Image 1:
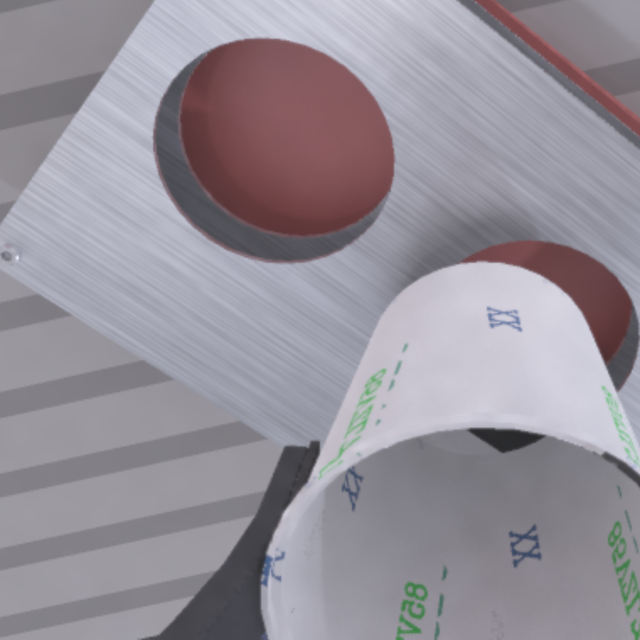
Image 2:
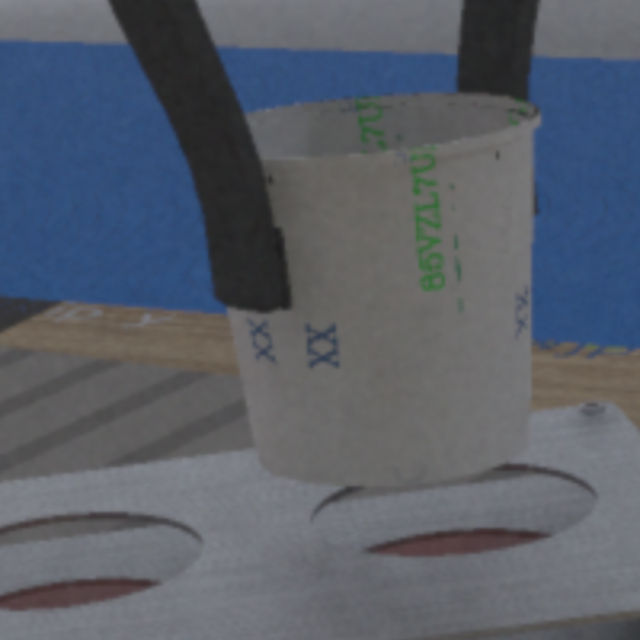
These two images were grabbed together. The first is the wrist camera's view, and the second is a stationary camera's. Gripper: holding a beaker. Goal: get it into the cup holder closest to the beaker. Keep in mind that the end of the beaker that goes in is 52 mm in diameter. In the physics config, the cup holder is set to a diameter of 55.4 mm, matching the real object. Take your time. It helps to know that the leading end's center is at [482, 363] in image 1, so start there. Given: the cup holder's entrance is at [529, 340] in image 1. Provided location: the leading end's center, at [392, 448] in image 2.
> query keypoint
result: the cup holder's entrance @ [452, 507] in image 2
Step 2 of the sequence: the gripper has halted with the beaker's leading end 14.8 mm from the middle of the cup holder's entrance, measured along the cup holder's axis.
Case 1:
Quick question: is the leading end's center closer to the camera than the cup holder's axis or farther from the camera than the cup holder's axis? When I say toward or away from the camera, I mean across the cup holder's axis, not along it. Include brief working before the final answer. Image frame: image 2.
Image 2: leading end at [392, 448], cup holder at [452, 507]
Image 1: leading end at [482, 363], cup holder at [529, 340]
Let g be the gap along the axis, d the offset away from image 2's camera, and s the offset to the right in image 2
s ≈ -10.0 mm
In image 2 it looks 12.2 mm out along the axis: 0.95 g + 0.32 d = 12.2
In image 1 it looks -10.9 mm across the axis (right is positive): 0.76 d + 0.66 s = -10.9
Solving: g = 14.7 mm, d = -5.7 mm
Answer: closer
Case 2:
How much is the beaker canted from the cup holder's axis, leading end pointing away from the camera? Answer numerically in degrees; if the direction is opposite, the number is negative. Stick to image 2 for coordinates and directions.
-2
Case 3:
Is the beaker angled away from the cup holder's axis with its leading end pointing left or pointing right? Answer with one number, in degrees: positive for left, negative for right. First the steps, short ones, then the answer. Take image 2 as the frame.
Leading end at [392, 448]
50 mm back along its center line: [368, 193]
If it were straight, that would be at [362, 196]
The difference has a component of 5.5 px right
At about 5.29 px/mm, that's 5.5 / 5.29 = 1.0 mm
Its tail end leans asin(1.0 / 50) = 1° that way, so its leading end points left
Answer: +1
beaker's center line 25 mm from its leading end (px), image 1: [481, 435]
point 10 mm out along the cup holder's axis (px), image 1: [529, 363]
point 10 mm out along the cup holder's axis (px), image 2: [446, 458]
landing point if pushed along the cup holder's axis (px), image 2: [401, 521]
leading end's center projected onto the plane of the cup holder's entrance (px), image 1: [485, 327]
